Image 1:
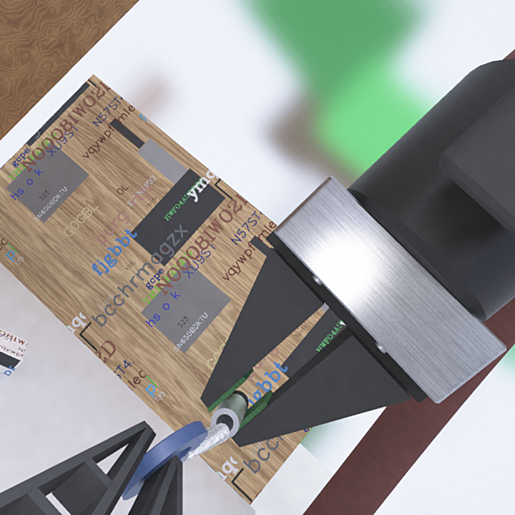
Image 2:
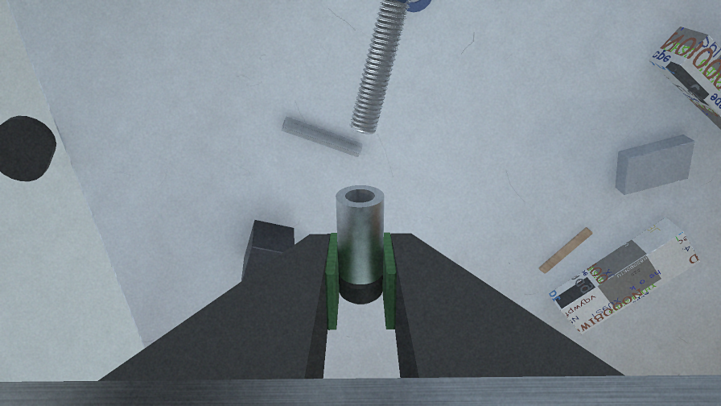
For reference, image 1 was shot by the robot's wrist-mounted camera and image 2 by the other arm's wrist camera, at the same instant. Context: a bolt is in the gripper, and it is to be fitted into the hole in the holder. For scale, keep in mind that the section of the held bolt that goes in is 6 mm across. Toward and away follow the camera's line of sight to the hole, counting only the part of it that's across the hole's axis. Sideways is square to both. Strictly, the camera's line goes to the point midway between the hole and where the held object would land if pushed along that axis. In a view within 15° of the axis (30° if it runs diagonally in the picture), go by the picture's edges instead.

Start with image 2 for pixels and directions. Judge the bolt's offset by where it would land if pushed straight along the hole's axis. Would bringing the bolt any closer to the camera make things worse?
Yes

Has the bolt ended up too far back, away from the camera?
No

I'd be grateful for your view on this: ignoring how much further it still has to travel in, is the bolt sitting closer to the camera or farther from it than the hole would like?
closer

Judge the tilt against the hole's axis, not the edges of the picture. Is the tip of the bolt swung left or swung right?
It's swung left.

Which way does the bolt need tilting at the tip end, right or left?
Right

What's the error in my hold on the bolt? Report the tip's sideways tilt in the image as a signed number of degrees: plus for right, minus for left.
-14°

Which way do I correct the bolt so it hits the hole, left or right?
left
